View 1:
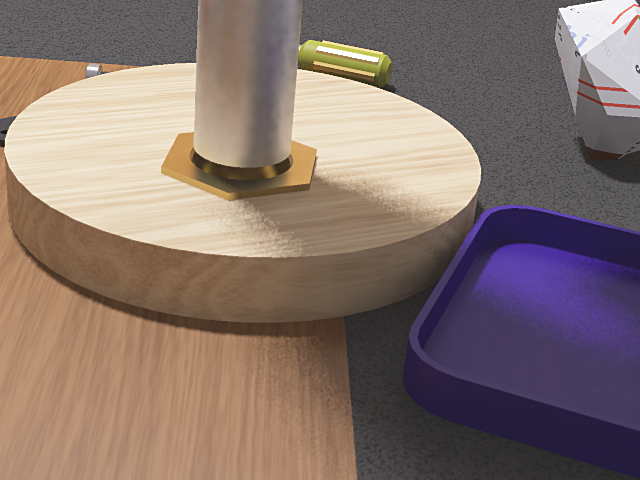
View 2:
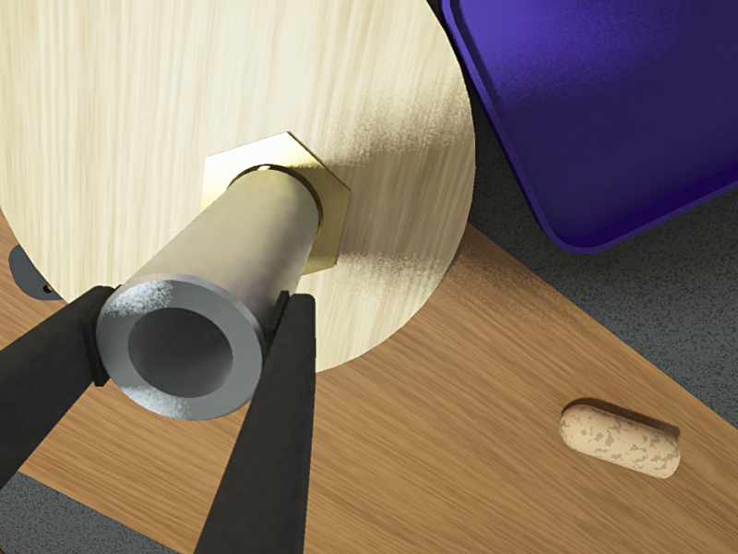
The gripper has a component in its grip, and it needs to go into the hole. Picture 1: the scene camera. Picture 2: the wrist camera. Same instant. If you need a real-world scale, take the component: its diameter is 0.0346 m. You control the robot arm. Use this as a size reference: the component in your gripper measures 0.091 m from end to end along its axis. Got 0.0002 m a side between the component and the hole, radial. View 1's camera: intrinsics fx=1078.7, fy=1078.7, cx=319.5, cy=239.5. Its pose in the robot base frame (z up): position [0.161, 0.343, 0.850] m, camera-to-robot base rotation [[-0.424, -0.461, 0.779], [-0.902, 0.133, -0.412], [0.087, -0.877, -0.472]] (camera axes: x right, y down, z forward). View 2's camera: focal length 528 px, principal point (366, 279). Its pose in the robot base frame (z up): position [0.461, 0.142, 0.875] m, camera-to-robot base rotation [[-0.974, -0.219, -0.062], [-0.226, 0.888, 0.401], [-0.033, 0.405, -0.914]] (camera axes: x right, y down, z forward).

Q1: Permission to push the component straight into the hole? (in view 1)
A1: Yes. It's lined up and straight, so slide it straight in.
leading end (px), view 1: (242, 147)
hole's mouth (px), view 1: (241, 157)
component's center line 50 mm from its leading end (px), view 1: (250, 9)
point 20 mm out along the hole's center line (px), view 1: (244, 105)
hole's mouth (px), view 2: (272, 214)
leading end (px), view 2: (270, 218)
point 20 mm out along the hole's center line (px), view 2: (260, 232)
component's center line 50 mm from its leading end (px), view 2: (233, 273)
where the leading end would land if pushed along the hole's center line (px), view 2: (272, 214)
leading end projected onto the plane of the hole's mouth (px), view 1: (241, 157)
